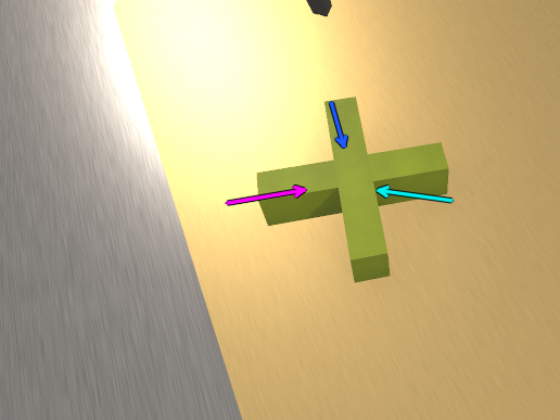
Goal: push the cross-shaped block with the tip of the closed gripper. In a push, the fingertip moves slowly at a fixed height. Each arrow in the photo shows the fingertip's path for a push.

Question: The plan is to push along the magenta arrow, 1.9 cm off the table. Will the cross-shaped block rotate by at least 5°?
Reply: No
